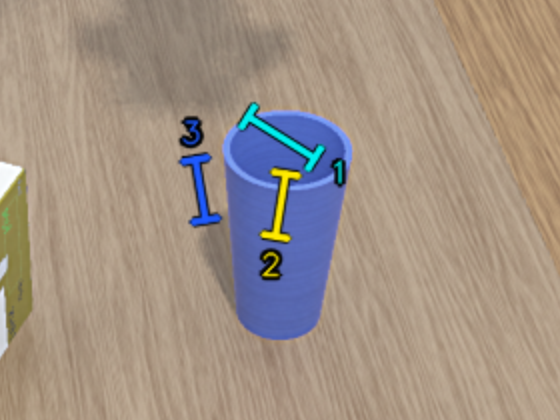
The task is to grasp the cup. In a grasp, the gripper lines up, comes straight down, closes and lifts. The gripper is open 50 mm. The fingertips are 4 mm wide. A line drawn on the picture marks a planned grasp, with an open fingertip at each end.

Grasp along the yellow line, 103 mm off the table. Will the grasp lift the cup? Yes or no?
Yes
